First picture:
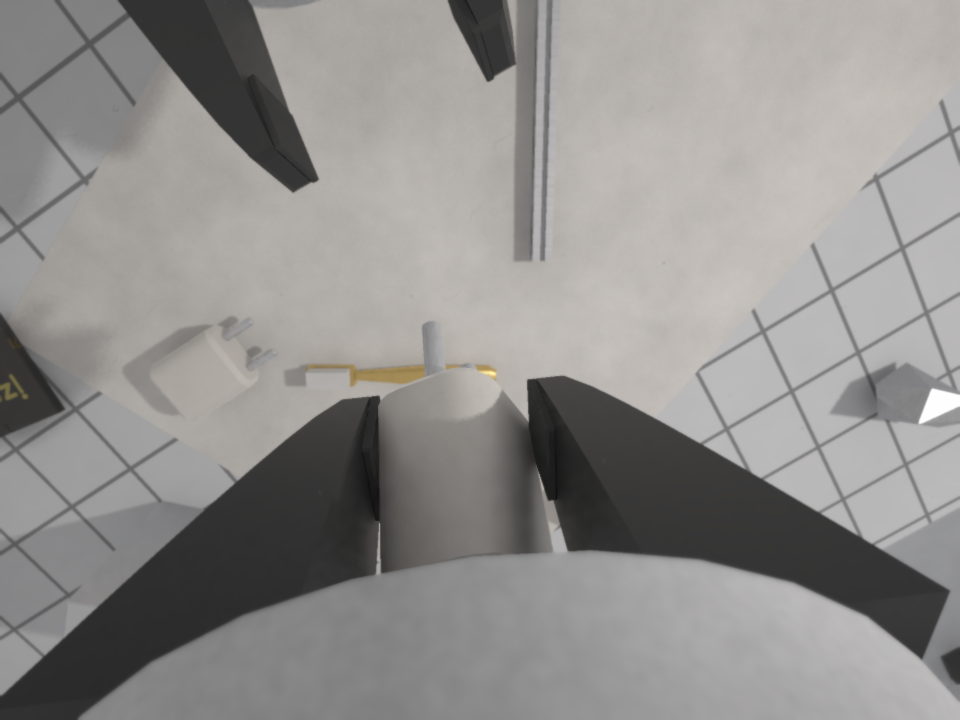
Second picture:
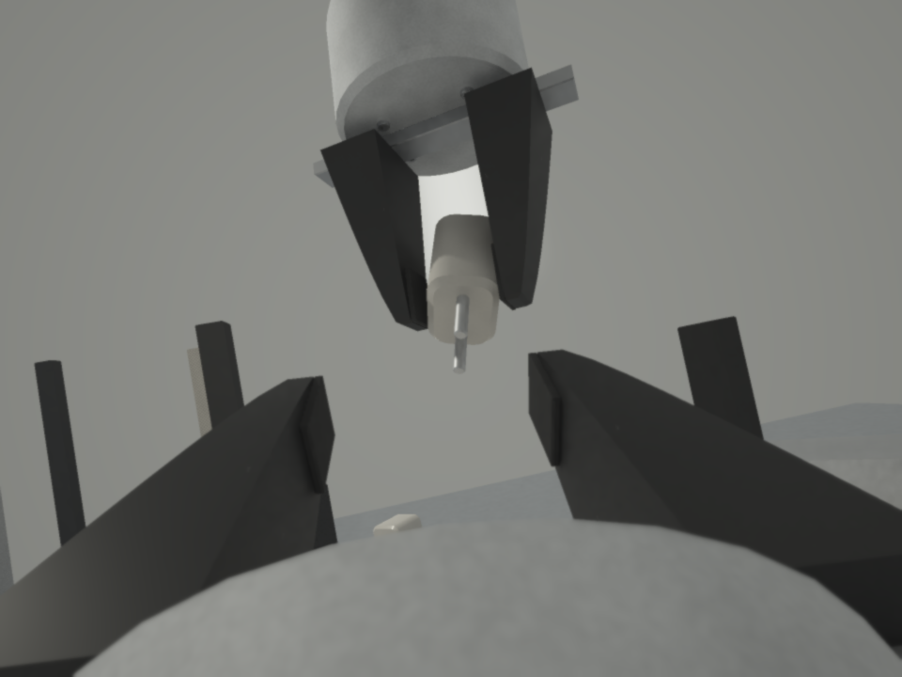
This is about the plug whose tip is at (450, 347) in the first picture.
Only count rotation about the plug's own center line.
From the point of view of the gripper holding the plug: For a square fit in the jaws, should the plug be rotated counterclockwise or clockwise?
clockwise
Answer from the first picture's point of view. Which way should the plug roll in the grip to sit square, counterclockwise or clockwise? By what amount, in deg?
clockwise, 22.7°
